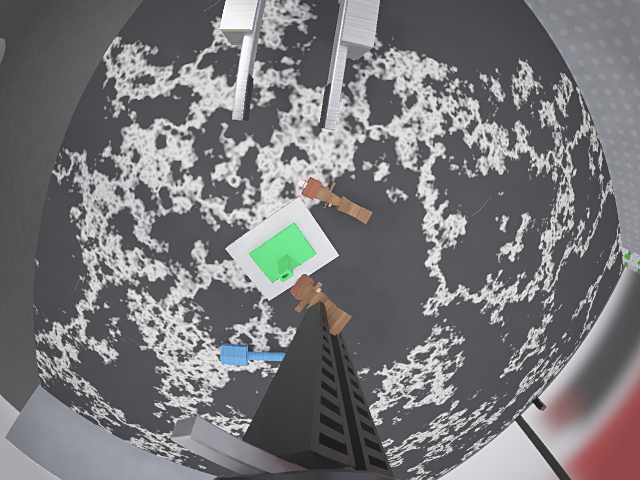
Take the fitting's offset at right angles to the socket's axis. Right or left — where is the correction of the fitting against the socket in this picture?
Left
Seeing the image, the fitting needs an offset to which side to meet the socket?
The left
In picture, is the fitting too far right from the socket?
Yes
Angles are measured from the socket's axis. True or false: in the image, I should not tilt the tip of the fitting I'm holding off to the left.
True
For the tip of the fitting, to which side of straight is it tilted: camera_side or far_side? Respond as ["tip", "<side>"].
["tip", "far_side"]
